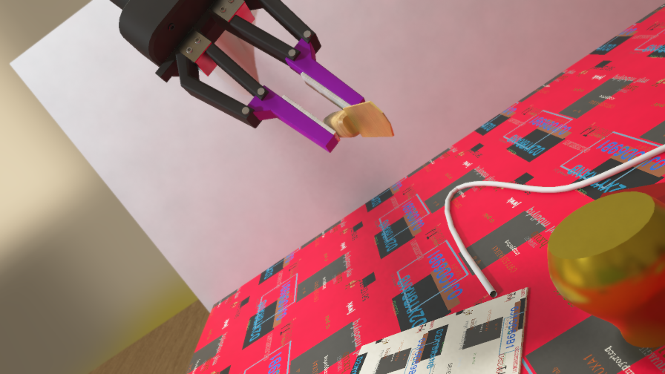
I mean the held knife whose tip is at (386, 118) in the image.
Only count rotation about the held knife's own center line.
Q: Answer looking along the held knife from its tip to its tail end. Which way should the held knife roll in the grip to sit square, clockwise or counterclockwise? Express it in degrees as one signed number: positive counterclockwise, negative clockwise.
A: +15
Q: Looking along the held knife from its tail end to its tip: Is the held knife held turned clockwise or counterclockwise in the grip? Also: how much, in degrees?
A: 15° counterclockwise
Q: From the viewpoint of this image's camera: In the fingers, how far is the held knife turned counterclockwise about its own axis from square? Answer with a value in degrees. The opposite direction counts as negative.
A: -15
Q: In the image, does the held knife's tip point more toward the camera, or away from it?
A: Toward
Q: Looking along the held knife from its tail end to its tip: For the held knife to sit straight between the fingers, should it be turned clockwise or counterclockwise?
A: Clockwise
